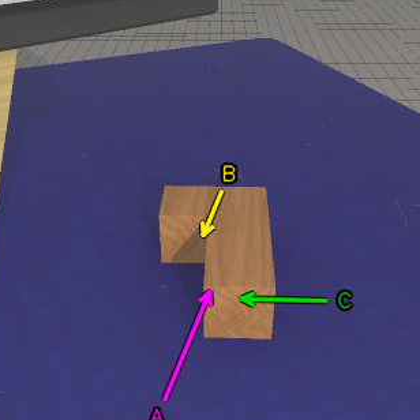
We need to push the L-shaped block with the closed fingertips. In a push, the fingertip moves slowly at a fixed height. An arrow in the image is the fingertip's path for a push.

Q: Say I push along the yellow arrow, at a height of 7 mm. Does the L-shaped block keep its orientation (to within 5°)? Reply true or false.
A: false
